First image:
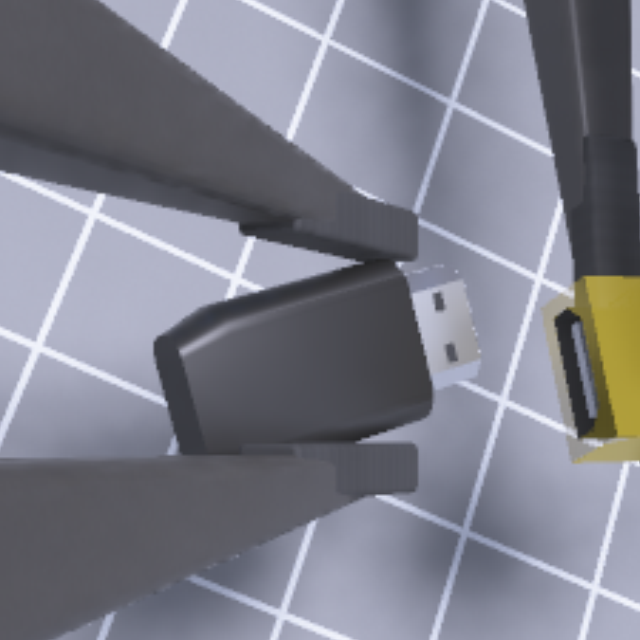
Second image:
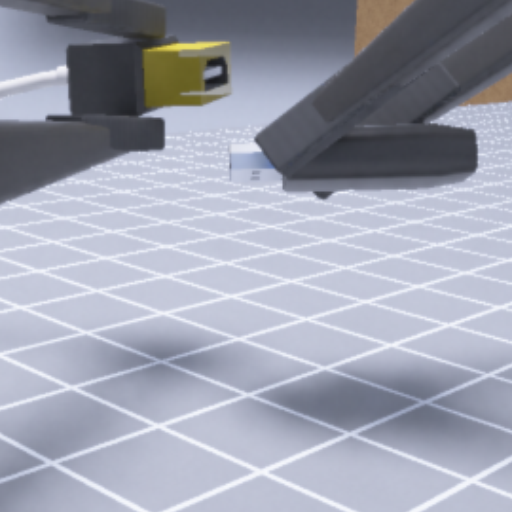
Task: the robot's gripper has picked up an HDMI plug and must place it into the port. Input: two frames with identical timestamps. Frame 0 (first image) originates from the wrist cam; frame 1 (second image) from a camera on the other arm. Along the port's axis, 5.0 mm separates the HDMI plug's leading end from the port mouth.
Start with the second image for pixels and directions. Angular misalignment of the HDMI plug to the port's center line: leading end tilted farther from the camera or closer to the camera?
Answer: Closer
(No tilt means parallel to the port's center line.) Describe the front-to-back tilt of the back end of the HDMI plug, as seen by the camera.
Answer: Leaning away from the camera
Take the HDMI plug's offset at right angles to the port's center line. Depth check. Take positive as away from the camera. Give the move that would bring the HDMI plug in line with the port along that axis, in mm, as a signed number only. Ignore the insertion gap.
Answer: +10
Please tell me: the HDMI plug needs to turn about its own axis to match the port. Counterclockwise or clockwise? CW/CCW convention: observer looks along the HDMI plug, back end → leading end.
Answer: Counterclockwise
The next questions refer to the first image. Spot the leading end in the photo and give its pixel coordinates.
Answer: [462, 320]
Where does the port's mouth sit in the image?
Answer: [577, 370]
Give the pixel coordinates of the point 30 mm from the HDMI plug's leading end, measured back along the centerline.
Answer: [250, 384]
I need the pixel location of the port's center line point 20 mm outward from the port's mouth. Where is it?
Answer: [422, 369]
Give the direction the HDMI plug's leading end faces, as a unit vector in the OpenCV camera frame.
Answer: [0.81, -0.29, 0.50]
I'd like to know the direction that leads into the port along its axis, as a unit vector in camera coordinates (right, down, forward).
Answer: [0.89, -0.03, 0.46]
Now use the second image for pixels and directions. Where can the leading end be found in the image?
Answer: [229, 162]
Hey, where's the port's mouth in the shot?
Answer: [216, 72]
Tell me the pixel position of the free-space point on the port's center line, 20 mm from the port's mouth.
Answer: [329, 70]
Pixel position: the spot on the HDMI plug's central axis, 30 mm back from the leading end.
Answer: [412, 157]
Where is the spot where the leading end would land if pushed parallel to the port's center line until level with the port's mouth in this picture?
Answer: [200, 162]
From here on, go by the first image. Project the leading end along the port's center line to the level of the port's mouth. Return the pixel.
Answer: [498, 320]
